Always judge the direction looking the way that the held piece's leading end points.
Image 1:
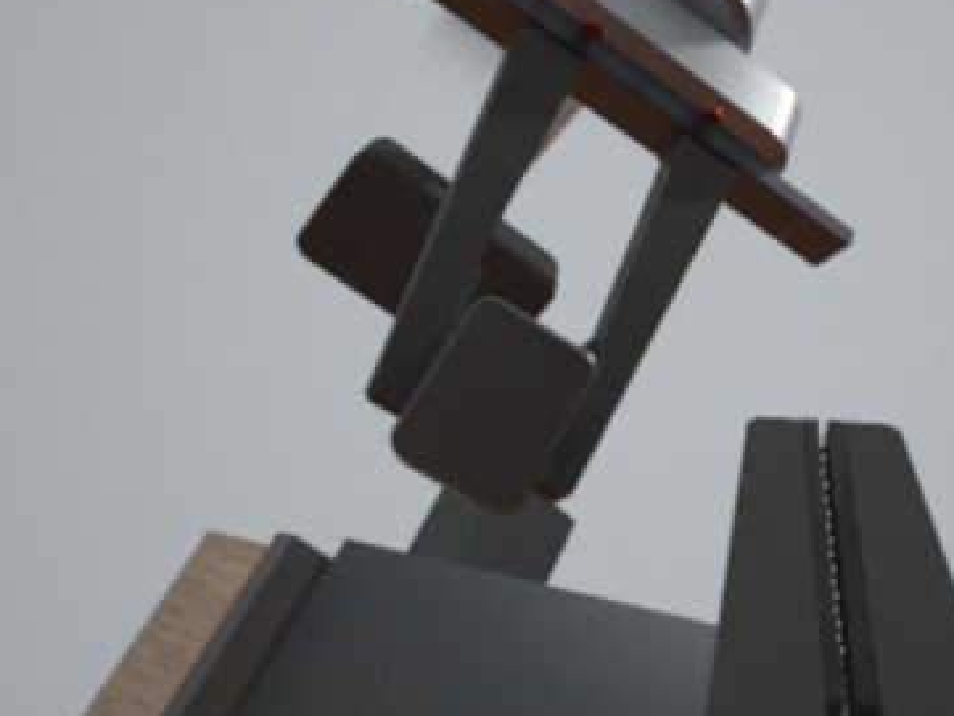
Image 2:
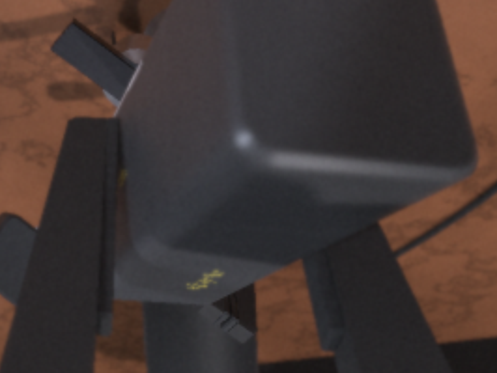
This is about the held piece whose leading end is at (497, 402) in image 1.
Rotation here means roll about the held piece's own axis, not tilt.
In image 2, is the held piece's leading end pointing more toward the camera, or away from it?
away

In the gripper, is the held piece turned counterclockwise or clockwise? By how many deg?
1.9° counterclockwise
